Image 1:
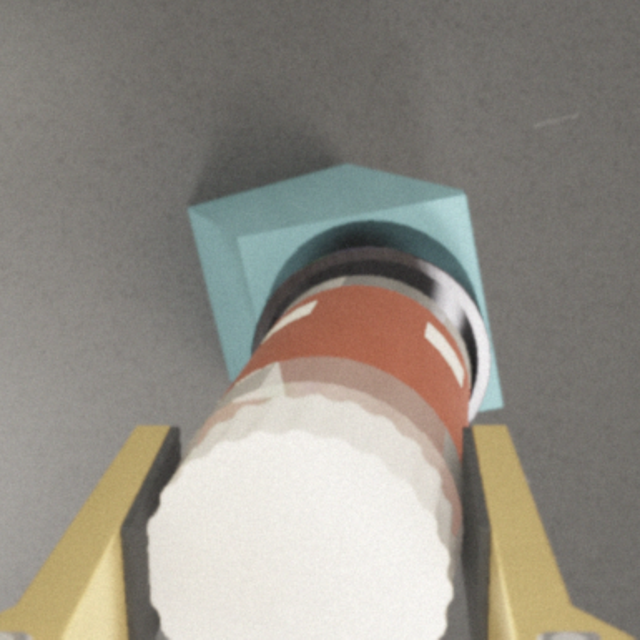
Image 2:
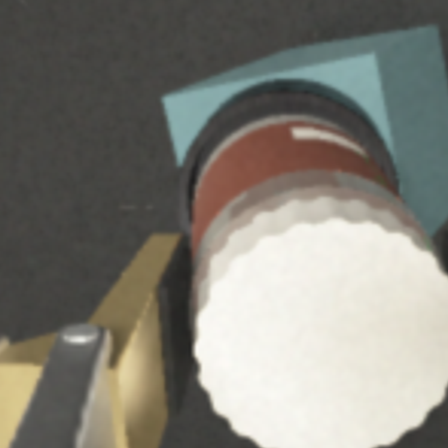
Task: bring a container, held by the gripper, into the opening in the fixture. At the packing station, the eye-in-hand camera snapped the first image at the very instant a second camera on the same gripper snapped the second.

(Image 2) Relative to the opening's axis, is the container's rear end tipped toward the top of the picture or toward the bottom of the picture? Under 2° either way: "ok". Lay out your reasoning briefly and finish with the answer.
Leading end at [290, 206]
50 mm back along its center line: [313, 286]
If it were straight, that would be at [283, 276]
The difference has a component of 11.3 px toward the bottom of the picture
At about 5.07 px/mm, that's 11.3 / 5.07 = 2.2 mm
Its rear end leans asin(2.2 / 50) = 3° that way, so its leading end points toward the top of the picture
=> Down
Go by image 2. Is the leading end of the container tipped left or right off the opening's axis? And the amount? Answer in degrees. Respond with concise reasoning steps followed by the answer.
Leading end at [290, 206]
50 mm back along its center line: [313, 286]
If it were straight, that would be at [283, 276]
The difference has a component of 29.8 px right
At about 5.44 px/mm, that's 29.8 / 5.44 = 5.5 mm
Its rear end leans asin(5.5 / 50) = 6° that way, so its leading end points left
=> 6° left
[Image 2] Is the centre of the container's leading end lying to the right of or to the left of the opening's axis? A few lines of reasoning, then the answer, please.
Leading end at [290, 206], opening at [287, 201]
Gap along the axis ≈ 5.0 mm
Pushed straight in, it lands at [290, 201]
Its miss has a component of 2.6 px right
Scale that way ≈ 4.12 px/mm
Offset = 2.6 / 4.12 = 0.6 mm
=> Right
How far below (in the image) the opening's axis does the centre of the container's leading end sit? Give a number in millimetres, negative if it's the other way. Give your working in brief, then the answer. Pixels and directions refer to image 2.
Leading end at [290, 206], opening at [287, 201]
Gap along the axis ≈ 5.0 mm
Pushed straight in, it lands at [290, 201]
Its miss has a component of 0.0 px toward the top of the picture
Scale that way ≈ 3.96 px/mm
Offset = 0.0 / 3.96 = 0.0 mm
=> 0.0
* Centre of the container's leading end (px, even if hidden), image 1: [367, 372]
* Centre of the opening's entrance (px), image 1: [370, 363]
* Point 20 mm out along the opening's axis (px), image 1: [368, 403]
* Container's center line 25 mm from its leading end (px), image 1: [350, 420]
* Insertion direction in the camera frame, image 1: [0.00, -0.22, 0.98]
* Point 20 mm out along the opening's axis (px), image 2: [285, 224]
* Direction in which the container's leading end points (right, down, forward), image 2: [-0.15, -0.24, 0.96]
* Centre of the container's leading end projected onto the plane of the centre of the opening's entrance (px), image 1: [368, 363]
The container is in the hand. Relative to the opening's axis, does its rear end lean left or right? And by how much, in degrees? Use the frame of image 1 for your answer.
6° left
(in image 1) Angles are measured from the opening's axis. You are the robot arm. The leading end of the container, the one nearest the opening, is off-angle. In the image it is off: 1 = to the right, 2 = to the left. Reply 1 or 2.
1
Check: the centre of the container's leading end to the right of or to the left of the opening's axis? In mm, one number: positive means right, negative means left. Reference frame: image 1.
-0.6
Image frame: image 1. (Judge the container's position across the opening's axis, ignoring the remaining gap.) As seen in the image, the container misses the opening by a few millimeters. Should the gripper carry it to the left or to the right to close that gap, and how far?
To the right, 0.6 mm
